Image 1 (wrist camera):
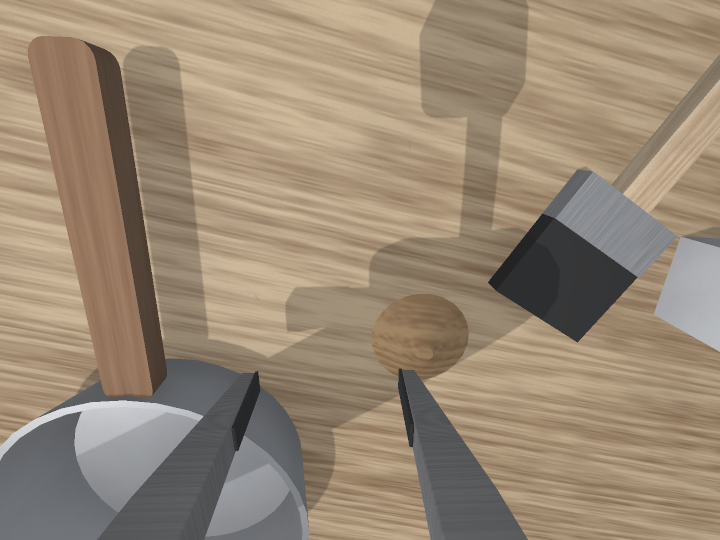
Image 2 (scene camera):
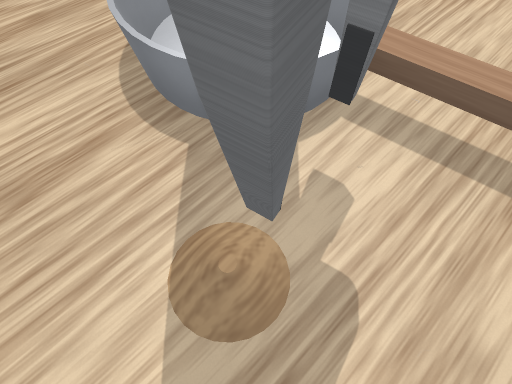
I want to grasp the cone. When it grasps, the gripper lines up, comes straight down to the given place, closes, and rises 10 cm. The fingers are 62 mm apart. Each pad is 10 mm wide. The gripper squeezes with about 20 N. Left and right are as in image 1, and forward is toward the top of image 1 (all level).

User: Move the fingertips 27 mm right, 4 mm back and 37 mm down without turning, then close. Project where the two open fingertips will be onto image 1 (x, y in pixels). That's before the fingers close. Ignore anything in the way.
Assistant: (326, 344) and (439, 342)

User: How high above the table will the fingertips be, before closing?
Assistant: 11 mm

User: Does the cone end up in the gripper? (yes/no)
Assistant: no
